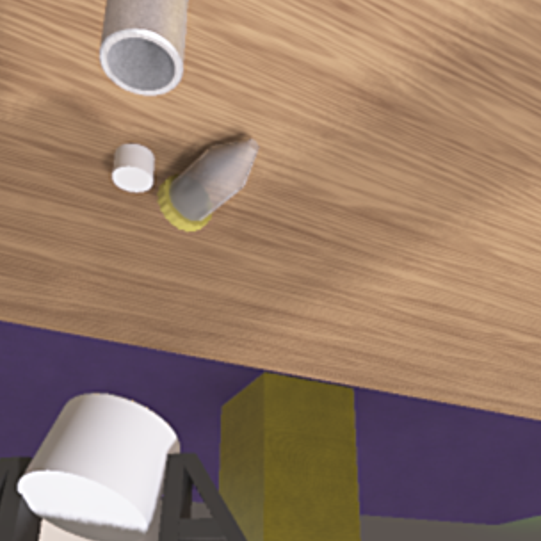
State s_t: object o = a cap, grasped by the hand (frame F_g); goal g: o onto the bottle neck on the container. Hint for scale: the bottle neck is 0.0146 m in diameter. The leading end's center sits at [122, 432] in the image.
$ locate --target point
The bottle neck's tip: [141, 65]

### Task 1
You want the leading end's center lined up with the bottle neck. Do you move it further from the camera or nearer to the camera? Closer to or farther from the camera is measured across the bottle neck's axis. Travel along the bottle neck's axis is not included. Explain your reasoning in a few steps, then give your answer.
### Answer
Leading end at [122, 432], bottle neck at [141, 65]
Gap along the axis ≈ 66.0 mm
Pushed straight on, it lands at [152, 104]
Its miss has a component of 36.7 px further from the camera
Scale that way ≈ 4.03 px/mm
Offset = 36.7 / 4.03 = 9.1 mm
Final answer: Nearer
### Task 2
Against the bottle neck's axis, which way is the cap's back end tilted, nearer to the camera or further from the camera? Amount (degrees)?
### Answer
16° nearer
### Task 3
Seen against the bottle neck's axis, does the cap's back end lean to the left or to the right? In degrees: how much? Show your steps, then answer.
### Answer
Leading end at [122, 432]
10 mm back along its center line: [95, 486]
If it were straight, that would be at [116, 496]
The difference has a component of 22.3 px to the left
At about 7.08 px/mm, that's 22.3 / 7.08 = 3.1 mm
Its back end leans asin(3.1 / 10) = 18° that way, so its leading end points to the right
Final answer: 18° left
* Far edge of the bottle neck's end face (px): [139, 95]
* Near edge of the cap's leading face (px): [132, 400]
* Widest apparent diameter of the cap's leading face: 123 px
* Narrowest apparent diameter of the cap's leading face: 63 px
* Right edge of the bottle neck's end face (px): [182, 74]
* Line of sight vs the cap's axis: 59°
